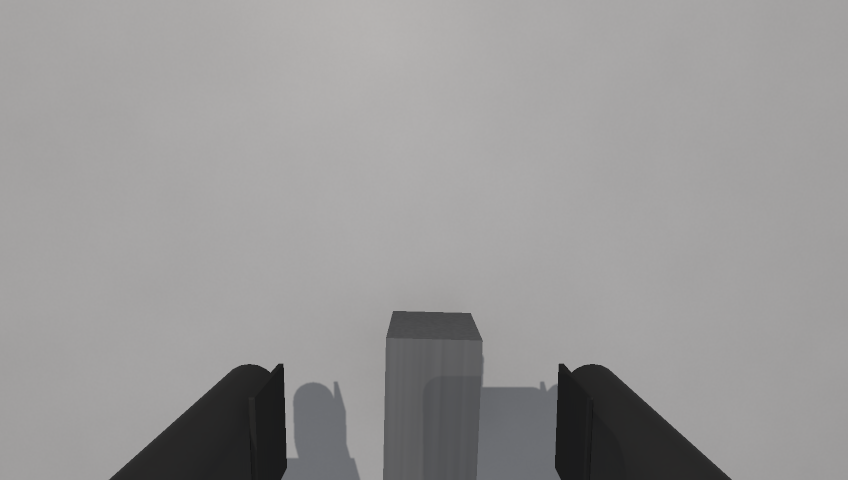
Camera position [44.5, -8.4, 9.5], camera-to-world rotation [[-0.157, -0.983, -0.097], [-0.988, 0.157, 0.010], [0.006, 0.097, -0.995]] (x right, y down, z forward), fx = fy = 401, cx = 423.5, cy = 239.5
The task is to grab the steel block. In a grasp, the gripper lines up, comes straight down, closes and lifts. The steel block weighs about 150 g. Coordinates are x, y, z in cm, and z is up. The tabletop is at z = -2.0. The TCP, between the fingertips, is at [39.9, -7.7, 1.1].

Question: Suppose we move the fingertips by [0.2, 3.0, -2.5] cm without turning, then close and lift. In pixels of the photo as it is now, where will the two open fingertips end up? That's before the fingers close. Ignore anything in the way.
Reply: [210, 376] and [420, 376]

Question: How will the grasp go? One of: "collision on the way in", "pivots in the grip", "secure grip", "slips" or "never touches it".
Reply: collision on the way in
